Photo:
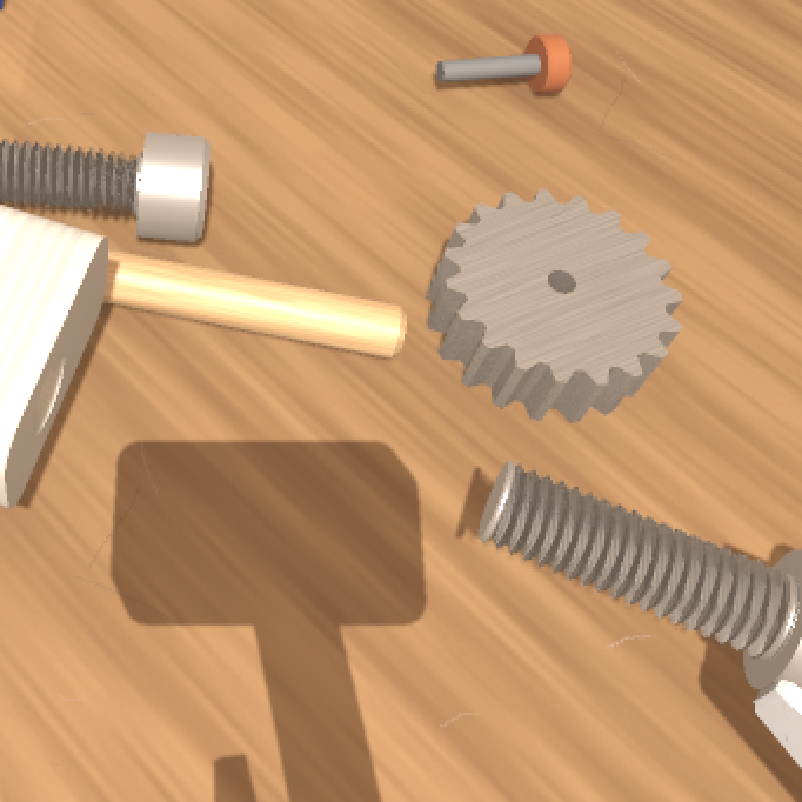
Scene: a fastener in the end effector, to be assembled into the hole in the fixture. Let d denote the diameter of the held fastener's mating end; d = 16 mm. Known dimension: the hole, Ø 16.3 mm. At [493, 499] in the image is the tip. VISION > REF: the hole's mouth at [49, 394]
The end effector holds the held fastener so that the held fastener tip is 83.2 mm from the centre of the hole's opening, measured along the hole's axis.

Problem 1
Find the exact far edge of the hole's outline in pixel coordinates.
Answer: [56, 396]
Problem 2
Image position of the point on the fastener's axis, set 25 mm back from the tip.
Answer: [635, 558]
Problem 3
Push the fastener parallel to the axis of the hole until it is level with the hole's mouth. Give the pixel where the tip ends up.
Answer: [63, 356]
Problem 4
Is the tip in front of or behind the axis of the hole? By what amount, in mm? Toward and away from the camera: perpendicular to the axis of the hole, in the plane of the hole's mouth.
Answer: Unclear from this view: somewhere between 3.0 mm in front and 7.0 mm behind. A closer look or another angle would help.
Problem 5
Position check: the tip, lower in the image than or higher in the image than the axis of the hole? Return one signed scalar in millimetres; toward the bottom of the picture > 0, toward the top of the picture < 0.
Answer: -7.8
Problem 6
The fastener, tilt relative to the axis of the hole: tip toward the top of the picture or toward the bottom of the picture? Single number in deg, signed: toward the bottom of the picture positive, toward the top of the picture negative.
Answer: -4.5
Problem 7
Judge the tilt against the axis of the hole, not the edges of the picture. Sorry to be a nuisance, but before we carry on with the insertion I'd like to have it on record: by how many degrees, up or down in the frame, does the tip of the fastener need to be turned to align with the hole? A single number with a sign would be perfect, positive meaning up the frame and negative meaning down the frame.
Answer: -4.5°
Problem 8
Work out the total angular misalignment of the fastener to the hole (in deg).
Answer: 5.1
